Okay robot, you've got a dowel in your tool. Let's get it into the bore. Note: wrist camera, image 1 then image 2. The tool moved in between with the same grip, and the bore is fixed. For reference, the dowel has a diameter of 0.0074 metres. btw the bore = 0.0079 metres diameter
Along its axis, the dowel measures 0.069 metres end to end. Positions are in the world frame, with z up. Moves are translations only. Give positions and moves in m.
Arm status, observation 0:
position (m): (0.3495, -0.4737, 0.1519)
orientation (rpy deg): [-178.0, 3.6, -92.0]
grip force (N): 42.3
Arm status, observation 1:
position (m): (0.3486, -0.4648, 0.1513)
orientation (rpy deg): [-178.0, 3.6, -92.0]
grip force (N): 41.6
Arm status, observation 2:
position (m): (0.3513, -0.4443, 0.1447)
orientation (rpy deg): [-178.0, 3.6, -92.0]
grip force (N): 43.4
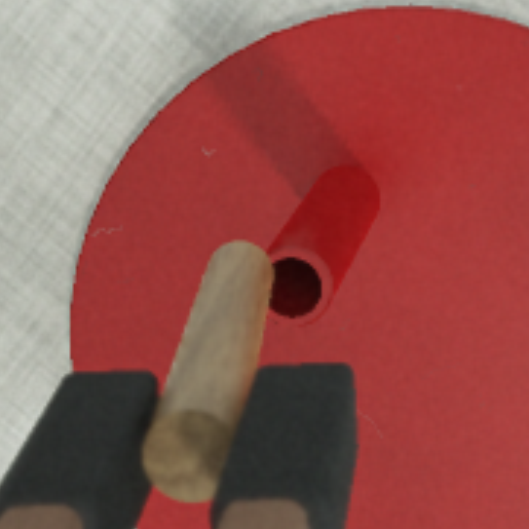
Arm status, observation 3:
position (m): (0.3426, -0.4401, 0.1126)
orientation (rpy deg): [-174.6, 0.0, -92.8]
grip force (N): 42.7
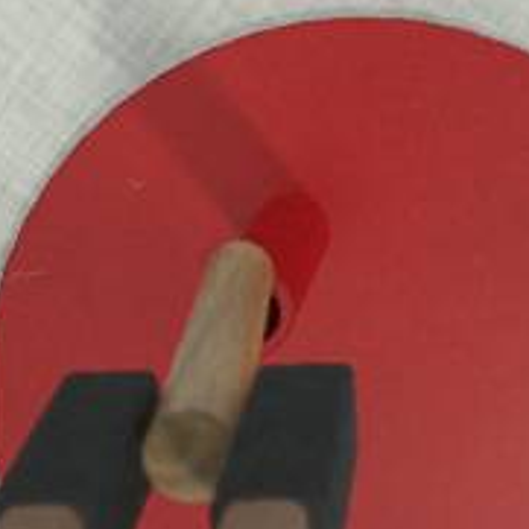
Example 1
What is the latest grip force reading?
42.7 N

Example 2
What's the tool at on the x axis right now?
0.3426 m

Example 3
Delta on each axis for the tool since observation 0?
(-0.0069, 0.0336, -0.0393)
